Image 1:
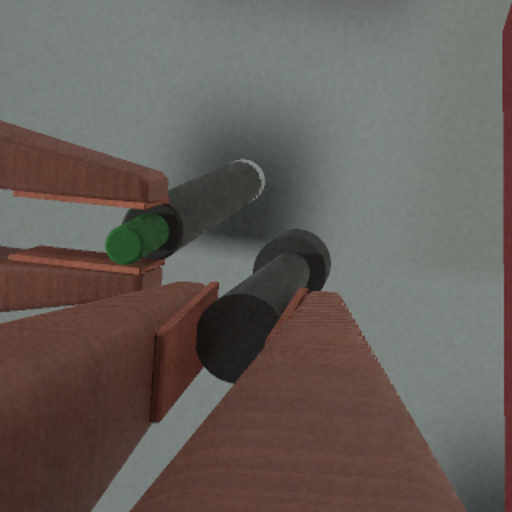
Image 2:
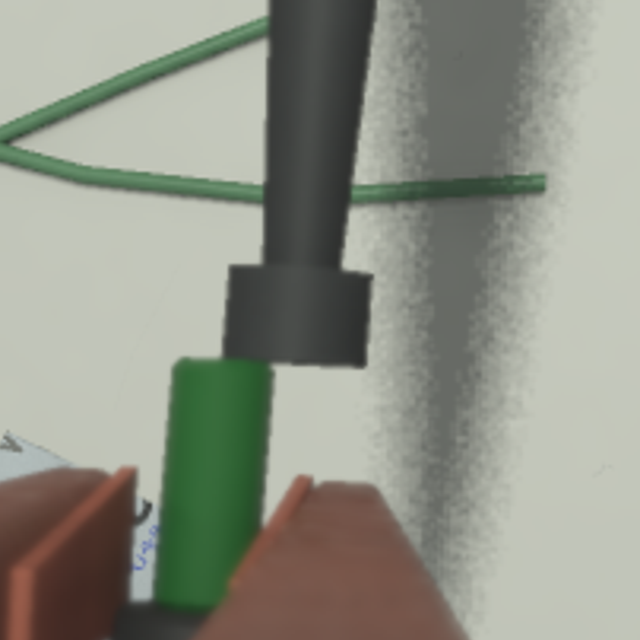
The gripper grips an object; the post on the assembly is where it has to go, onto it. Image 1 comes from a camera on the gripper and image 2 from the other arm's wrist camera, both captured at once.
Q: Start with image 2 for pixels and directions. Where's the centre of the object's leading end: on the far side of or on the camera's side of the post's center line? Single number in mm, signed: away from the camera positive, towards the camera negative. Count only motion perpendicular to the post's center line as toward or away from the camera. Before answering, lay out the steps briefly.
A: Image 2: leading end at (294, 364), post at (224, 359)
Image 1: leading end at (296, 263), post at (123, 245)
Let g be the gap along the axis, d the offset away from image 2's camera, and s the offset to the right in image 2
s ≈ 5.8 mm
In image 2 it looks -0.1 mm out along the axis: 1.0 g - 0.01 d = -0.1
In image 1 it looks -26.2 mm out along the axis: 0.34 g - 0.85 d + 0.39 s = -26.2
Solving: g = 0.2 mm, d = 33.6 mm
Answer: 33.6
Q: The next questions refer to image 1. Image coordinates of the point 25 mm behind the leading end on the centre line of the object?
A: (275, 291)
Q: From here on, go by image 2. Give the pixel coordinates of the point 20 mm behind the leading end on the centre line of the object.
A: (310, 154)
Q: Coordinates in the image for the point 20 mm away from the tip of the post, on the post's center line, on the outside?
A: (246, 102)
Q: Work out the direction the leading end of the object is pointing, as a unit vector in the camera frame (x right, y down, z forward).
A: [-0.05, 0.99, -0.16]
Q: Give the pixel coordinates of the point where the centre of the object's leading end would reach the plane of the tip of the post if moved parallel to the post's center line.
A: (293, 366)
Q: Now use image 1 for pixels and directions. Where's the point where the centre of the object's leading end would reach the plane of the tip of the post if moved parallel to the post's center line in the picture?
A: (296, 263)
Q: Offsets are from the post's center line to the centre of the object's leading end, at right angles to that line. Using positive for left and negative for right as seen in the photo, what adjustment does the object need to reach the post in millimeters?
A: +33.7 mm
